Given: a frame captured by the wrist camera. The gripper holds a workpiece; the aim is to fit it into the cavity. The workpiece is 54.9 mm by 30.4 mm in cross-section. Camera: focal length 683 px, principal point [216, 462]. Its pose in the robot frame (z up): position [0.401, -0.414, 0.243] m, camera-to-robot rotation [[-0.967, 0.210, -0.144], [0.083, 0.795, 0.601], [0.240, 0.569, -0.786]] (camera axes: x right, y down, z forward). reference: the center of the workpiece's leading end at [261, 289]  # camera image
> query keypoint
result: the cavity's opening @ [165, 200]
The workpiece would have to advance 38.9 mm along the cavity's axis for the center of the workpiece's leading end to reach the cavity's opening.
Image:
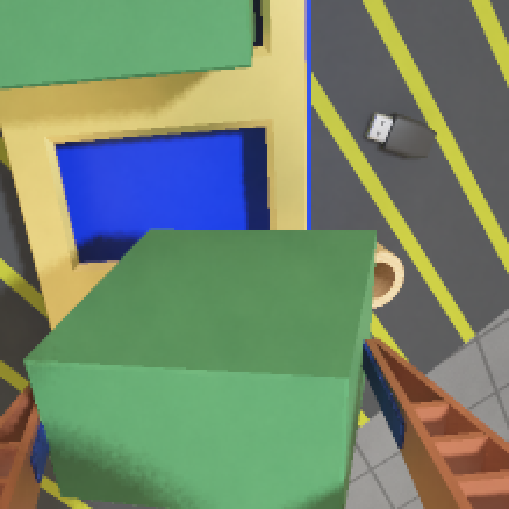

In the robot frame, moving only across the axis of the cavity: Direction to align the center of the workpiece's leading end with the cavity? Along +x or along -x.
+x
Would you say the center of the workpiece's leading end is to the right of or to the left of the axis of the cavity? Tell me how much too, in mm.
right, 29.3 mm
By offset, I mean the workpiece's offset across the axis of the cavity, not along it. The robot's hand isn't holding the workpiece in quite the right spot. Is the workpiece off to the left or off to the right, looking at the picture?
It's off to the right.
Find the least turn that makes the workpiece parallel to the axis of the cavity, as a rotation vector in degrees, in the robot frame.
[-1, -11, 0]
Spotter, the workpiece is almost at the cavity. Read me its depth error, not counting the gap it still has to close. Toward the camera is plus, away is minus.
-5.0 mm
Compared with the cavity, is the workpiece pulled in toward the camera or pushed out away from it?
Pushed out
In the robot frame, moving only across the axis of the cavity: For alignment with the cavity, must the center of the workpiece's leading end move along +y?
no
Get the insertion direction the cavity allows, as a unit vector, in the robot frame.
[-0.29, 0.00, -0.96]
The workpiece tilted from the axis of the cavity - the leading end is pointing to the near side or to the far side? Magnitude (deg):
near side, 2°
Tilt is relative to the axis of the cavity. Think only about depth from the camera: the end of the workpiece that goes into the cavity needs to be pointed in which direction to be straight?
Away from the camera
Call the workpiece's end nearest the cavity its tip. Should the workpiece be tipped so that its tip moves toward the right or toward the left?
Its tip should move toward the left.
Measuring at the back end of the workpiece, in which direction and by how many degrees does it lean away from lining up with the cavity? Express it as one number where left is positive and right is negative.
+11°
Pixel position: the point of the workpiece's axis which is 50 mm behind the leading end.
[212, 391]
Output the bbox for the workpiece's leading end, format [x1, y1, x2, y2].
[152, 231, 374, 346]
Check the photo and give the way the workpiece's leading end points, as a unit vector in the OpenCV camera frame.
[0.24, -0.59, 0.77]
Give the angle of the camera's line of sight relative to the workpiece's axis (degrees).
25°
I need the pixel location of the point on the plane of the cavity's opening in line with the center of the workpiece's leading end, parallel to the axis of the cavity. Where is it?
[261, 236]
